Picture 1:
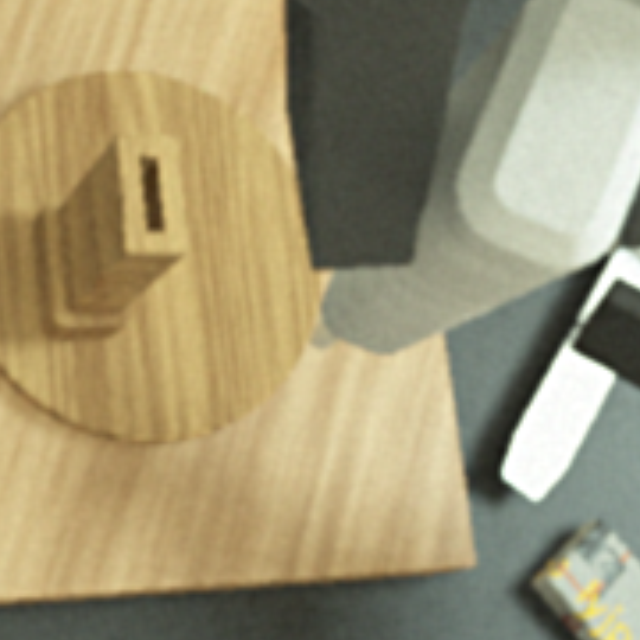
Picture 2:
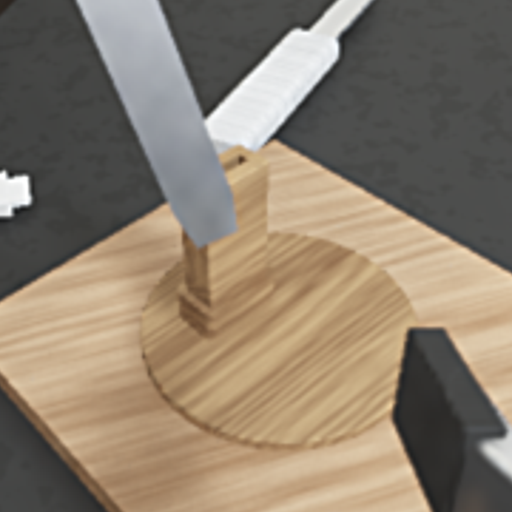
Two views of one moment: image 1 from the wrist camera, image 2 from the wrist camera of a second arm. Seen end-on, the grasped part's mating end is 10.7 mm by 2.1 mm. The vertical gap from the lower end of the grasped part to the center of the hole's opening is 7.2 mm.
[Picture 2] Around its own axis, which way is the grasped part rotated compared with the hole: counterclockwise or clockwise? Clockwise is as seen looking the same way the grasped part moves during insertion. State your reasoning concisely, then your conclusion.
Across its tip, its midline runs from [197, 246] to [237, 229]
Matched to the hole, that would run from [201, 250] to [232, 226]
So it's rolled about 27° clockwise
So: clockwise
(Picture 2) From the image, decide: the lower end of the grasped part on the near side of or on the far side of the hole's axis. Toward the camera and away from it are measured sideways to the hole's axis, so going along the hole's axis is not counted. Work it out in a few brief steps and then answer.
Picture 2: tip at [217, 238], hole at [223, 168]
Picture 1: tip at [323, 318], hole at [152, 193]
Let g be the gap along the axis, d the offset away from picture 2's camera, and s the offset to the right in picture 2
s ≈ -1.6 mm
In picture 2 it looks -12.2 mm out along the axis: 0.79 g + 0.61 d = -12.2
In picture 1 it looks 29.4 mm across the axis (right is positive): -1.0 d - 0.07 s = 29.4
Solving: g = 7.2 mm, d = -29.3 mm
So: near side
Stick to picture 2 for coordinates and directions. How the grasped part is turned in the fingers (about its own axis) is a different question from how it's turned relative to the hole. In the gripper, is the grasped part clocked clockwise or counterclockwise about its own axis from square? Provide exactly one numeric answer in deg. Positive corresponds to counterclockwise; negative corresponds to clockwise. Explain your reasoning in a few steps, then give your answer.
Across its tip, its midline runs from [197, 246] to [237, 229]
Square in the fingers, that would run from [201, 250] to [232, 226]
So it's rolled about 27° clockwise
So: -27
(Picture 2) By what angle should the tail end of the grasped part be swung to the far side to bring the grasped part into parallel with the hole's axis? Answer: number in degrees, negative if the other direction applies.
-8
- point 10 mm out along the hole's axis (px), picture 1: [174, 169]
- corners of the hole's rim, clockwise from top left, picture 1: [138, 155], [158, 155], [165, 232], [146, 232]
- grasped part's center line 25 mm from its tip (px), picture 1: [349, 297]
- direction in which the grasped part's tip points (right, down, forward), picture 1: [-0.02, 0.10, 0.99]
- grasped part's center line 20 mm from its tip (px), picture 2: [177, 143]
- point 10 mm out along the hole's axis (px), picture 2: [222, 129]
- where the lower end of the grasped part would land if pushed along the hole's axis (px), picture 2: [218, 267]
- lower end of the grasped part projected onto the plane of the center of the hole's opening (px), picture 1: [303, 331]
